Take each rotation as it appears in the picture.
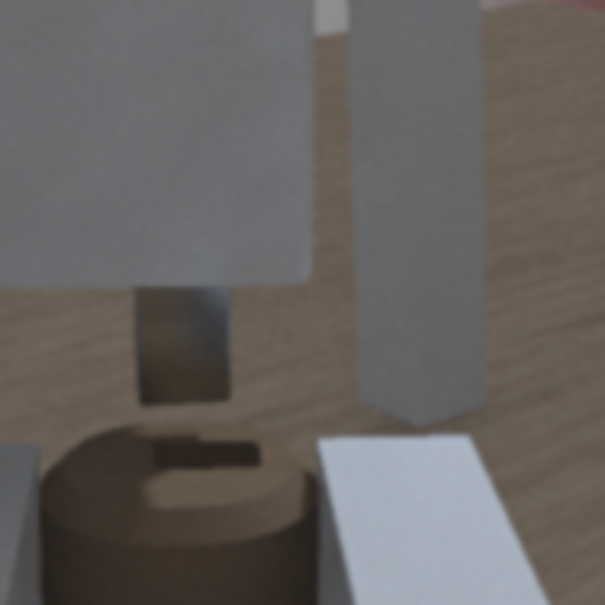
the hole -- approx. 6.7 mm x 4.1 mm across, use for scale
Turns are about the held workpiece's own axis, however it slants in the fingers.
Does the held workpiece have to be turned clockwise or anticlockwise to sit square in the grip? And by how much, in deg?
5.3° clockwise
